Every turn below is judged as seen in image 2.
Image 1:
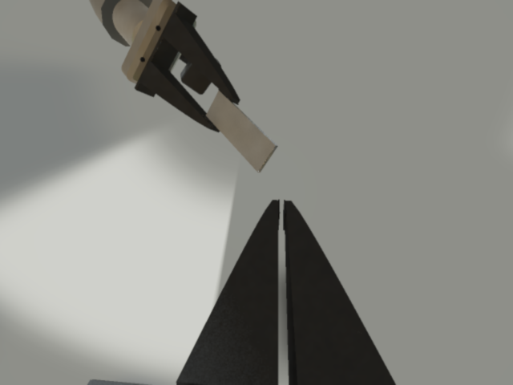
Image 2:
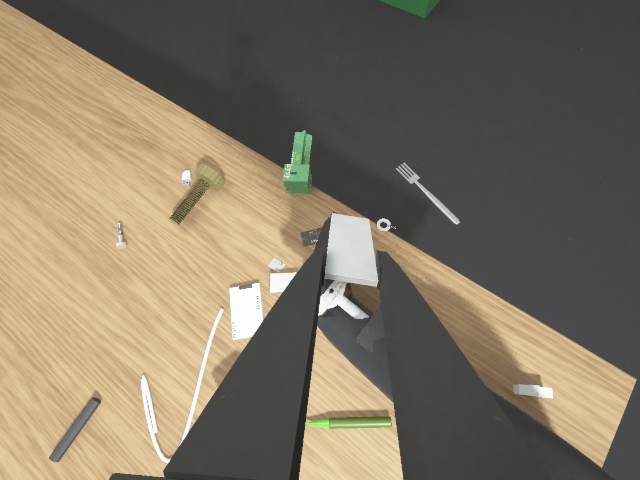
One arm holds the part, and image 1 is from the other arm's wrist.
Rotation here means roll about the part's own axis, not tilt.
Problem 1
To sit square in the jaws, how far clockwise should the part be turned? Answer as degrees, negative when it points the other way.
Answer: -7
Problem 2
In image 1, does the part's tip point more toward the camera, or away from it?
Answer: Toward
